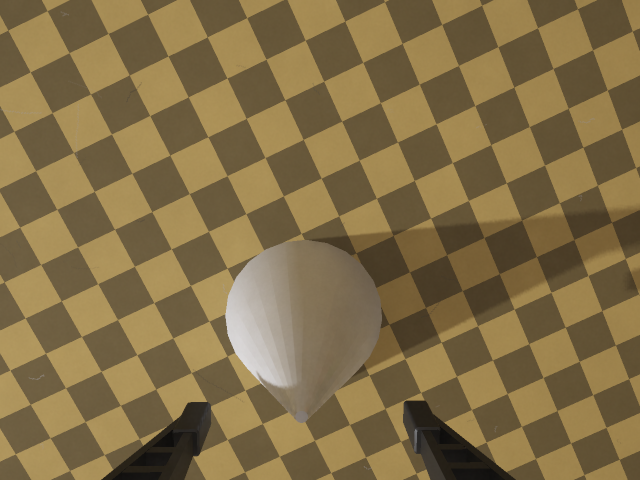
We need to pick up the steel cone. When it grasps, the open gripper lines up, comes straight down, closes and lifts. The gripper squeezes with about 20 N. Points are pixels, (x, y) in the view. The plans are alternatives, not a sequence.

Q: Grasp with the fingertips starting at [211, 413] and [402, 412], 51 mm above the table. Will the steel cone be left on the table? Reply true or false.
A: true

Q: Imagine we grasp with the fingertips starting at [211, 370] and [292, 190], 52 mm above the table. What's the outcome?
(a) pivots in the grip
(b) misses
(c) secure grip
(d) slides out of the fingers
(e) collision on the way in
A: b
